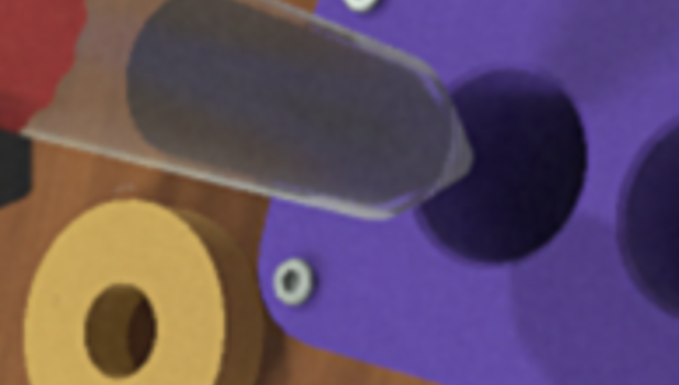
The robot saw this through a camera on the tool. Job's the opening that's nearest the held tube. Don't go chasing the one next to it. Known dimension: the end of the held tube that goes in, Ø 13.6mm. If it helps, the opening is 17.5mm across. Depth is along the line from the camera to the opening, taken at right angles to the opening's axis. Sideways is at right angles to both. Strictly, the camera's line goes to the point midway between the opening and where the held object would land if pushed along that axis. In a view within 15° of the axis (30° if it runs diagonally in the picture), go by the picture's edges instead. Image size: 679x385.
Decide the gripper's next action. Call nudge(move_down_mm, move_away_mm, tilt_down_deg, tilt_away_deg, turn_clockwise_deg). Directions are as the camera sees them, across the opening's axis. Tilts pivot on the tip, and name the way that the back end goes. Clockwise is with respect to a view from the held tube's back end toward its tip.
nudge(-0.6, -0.6, 0, 0, 0)
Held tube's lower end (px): (454, 159)
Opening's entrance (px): (496, 165)
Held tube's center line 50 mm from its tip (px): (64, 32)
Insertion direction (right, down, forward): [0.56, 0.00, 0.83]
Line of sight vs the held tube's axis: 31°
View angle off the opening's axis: 30°
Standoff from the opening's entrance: 6.2 mm
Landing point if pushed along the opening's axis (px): (488, 170)
